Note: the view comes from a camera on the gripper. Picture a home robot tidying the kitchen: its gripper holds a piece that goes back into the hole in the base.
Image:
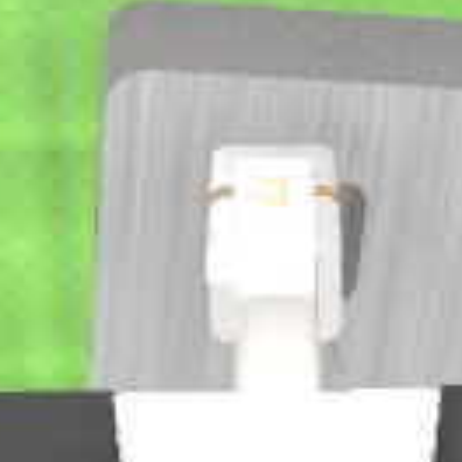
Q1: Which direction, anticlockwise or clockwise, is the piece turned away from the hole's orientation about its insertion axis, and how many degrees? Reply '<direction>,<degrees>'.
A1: anticlockwise,7
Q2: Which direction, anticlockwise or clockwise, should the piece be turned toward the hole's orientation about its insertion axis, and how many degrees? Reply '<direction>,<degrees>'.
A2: clockwise,7
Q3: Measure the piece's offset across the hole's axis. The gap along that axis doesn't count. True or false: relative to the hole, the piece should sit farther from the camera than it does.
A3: True
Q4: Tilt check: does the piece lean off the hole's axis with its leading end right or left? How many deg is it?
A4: right, 6°
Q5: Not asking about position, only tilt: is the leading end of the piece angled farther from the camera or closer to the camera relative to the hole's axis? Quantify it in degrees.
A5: closer, 9°
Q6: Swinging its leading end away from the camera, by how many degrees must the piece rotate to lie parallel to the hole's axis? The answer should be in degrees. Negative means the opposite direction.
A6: +9
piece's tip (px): (274, 193)
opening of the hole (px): (295, 242)
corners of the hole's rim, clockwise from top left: (234, 176), (370, 183), (354, 304), (222, 298)
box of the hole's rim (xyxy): [222, 176, 370, 304]
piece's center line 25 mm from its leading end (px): (277, 427)
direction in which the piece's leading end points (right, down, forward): [-0.01, -0.59, 0.80]
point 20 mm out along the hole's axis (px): (326, 379)
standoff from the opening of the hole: 0.0015 m
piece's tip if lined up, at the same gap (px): (297, 251)
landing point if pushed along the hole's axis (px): (272, 185)
